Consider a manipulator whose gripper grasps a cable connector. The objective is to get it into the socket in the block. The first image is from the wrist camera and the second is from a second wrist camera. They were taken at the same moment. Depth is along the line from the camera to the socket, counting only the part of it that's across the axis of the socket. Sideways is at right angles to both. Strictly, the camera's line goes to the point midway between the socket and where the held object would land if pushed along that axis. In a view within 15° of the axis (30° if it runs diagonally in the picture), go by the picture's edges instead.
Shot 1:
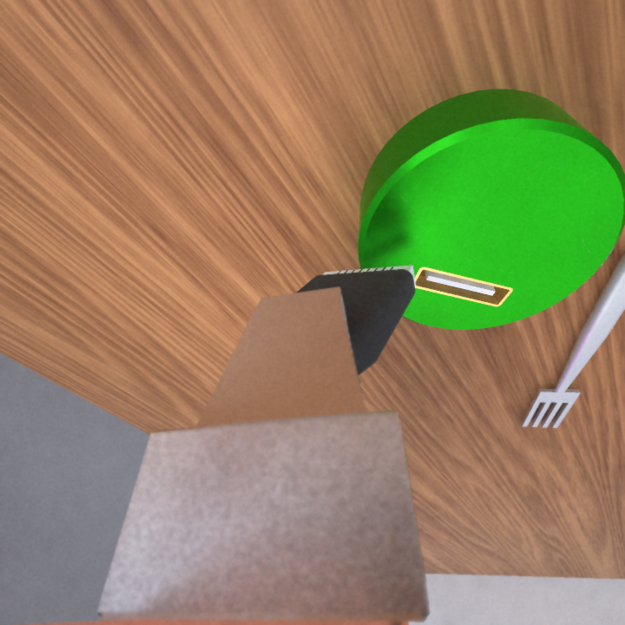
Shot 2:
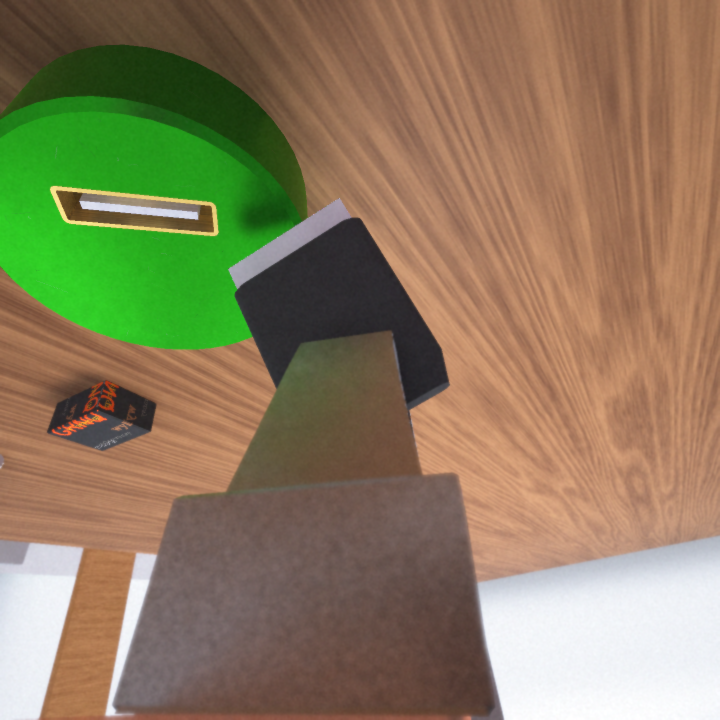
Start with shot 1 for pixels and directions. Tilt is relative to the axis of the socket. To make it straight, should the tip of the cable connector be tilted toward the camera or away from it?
The tip should be tilted 20° toward the camera.
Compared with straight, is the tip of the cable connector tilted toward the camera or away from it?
The tip is tilted 20° away from the camera.
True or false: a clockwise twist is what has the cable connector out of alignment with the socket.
False
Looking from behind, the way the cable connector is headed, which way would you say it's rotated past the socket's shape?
Counterclockwise.
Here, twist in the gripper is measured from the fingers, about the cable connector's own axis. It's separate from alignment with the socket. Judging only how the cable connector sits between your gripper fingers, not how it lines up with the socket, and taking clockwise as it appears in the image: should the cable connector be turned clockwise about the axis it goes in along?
Yes
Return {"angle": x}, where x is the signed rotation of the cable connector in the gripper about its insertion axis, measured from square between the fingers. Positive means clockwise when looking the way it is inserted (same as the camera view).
{"angle": -14}
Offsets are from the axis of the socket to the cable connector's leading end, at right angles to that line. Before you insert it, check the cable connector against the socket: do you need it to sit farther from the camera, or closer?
Farther
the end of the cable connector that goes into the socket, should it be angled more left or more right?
left
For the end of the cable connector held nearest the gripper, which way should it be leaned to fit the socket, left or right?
right
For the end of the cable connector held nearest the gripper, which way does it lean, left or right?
left
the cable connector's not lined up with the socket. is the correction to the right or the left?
to the right
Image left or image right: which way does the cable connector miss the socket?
Image left
